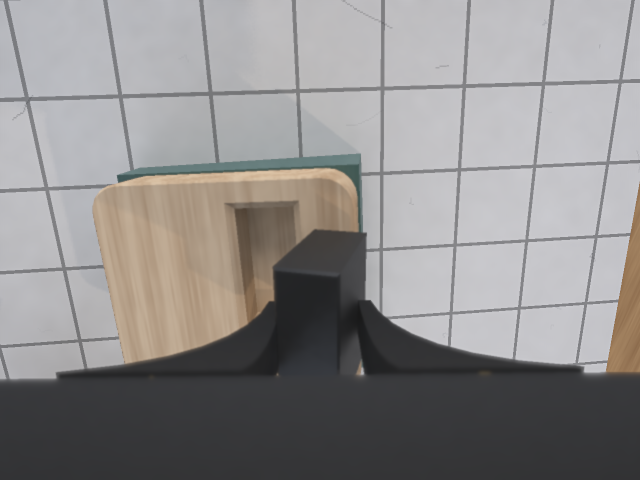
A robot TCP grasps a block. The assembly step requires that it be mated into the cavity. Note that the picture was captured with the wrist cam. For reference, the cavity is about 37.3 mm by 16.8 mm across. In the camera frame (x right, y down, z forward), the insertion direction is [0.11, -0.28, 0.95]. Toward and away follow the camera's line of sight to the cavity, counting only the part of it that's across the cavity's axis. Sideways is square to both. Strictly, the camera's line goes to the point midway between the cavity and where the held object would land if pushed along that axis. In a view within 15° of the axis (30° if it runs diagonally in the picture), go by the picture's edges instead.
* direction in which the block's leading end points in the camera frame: [0.28, -0.28, 0.92]

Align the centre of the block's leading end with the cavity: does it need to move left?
yes

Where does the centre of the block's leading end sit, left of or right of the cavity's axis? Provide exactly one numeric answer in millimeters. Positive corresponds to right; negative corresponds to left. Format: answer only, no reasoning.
20.6
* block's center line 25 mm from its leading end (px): [313, 336]
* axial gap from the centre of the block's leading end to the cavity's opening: 2.9 mm

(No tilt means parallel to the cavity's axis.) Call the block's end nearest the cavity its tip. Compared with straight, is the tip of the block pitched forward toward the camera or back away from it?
The tip is pitched forward toward the camera.

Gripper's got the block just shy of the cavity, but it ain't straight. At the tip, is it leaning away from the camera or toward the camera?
Toward
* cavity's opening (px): [268, 273]

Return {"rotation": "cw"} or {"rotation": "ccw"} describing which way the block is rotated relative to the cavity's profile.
{"rotation": "cw"}

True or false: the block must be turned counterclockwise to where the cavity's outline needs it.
True

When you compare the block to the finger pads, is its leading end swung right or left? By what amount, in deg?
right, 17°

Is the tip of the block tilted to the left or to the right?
The tip is tilted to the right.

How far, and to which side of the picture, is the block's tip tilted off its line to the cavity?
9° to the right
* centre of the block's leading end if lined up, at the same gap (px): [265, 277]
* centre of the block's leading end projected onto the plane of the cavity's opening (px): [341, 286]
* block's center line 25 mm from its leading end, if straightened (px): [333, 337]
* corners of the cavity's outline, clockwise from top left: [231, 210], [292, 208], [301, 332], [246, 332]
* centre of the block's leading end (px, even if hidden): [340, 290]

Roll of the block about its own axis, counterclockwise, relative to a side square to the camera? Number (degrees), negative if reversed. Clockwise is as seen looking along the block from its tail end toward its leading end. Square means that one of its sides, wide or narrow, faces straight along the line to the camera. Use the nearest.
27
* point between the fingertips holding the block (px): [320, 316]
